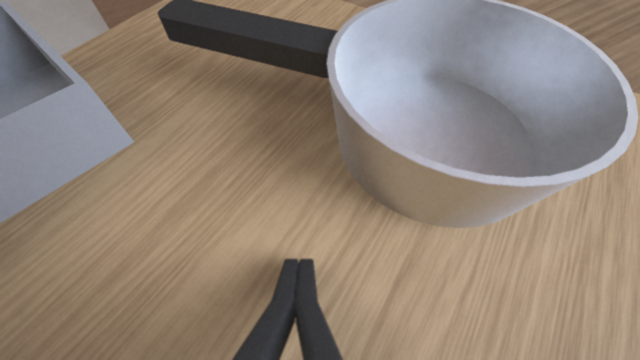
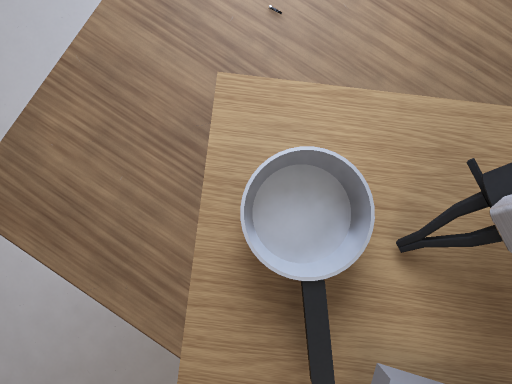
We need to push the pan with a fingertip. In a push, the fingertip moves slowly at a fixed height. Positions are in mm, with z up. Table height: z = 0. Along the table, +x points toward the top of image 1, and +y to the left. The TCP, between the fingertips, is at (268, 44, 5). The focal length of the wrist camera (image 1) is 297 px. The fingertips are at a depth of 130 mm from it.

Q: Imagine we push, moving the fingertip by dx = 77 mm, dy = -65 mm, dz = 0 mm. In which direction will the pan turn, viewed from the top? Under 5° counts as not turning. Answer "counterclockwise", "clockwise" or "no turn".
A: no turn
